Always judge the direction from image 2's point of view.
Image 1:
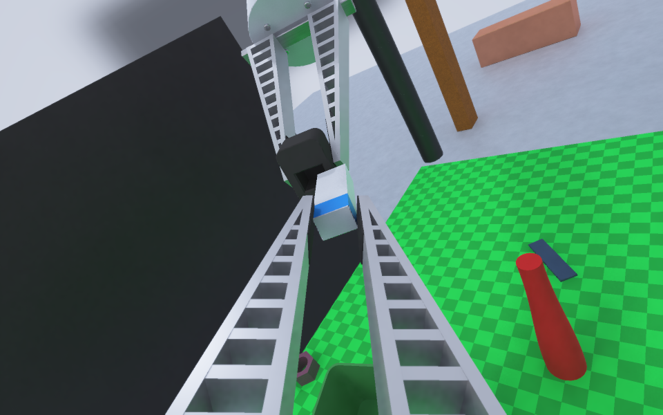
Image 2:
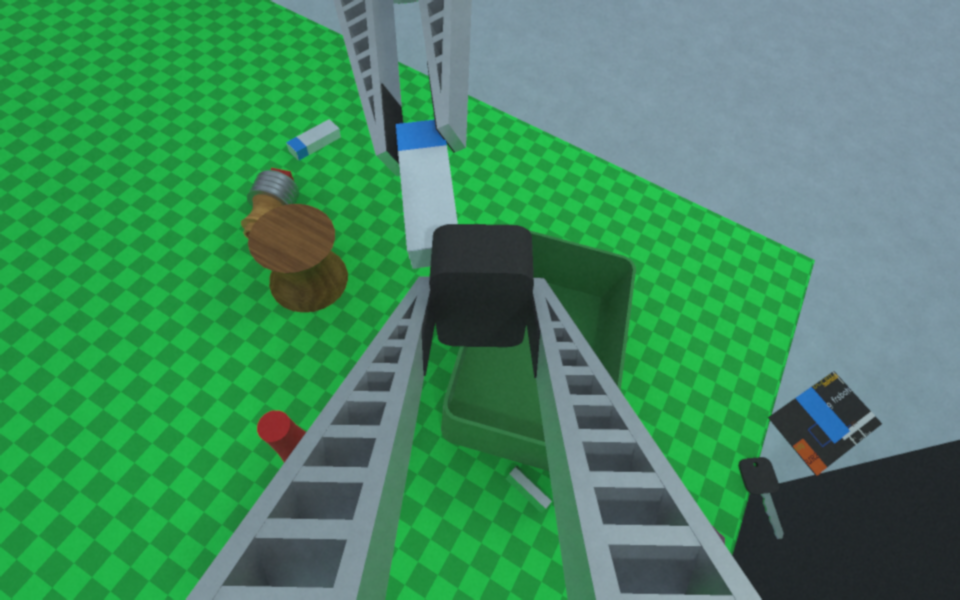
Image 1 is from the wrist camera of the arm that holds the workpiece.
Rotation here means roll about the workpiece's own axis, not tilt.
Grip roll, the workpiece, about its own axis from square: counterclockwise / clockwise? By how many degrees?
Clockwise, 23°
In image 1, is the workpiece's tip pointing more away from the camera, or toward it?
Away
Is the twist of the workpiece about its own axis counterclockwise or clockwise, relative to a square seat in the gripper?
Clockwise
